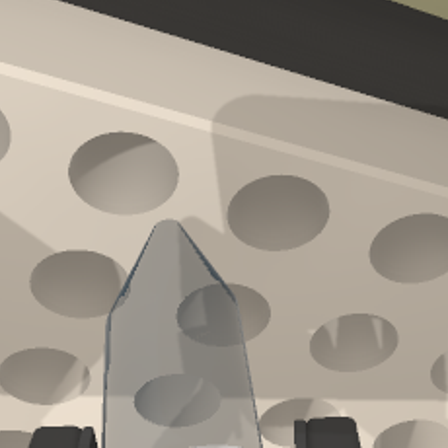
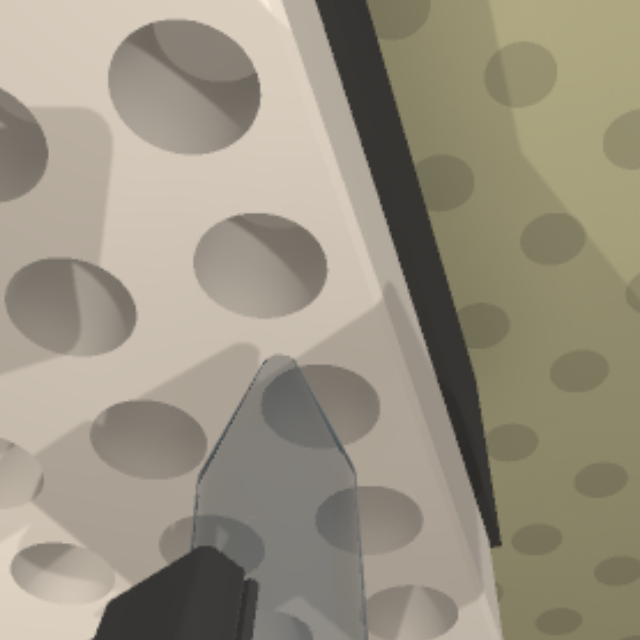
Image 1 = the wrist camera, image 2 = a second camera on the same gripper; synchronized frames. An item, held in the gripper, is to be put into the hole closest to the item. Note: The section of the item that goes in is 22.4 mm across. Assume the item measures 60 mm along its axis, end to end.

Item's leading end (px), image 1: (167, 229)
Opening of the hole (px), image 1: (124, 175)
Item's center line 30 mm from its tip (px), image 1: (177, 377)
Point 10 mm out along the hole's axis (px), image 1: (116, 210)
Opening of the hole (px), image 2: (260, 267)
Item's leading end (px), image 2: (279, 365)
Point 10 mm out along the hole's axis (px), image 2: (252, 308)
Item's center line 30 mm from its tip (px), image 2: (276, 556)
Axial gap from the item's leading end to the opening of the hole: 13.1 mm
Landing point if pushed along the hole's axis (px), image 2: (287, 309)
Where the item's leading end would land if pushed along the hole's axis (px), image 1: (172, 181)
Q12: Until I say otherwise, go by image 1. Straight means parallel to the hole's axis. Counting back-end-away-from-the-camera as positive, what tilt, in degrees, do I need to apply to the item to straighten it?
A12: 2 degrees
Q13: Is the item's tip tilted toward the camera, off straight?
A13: No.
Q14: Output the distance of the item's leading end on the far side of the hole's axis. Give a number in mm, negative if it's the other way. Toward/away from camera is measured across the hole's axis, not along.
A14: 0.4
